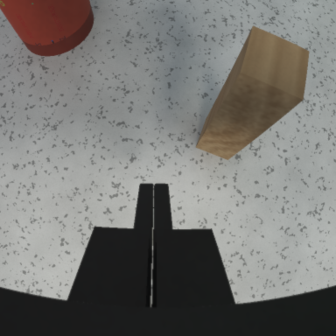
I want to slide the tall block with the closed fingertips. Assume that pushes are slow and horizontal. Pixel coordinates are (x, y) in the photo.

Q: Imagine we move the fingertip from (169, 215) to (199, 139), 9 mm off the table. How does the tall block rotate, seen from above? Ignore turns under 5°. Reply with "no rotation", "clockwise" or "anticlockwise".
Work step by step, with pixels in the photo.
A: In the photo, it goes mostly up.
The center of mass is at (238, 112). Projected to the push's height, it's at (220, 135).
The push's line passes left of the center of mass.
Pushing up, left of the center of mass, turns it clockwise.
Answer: clockwise
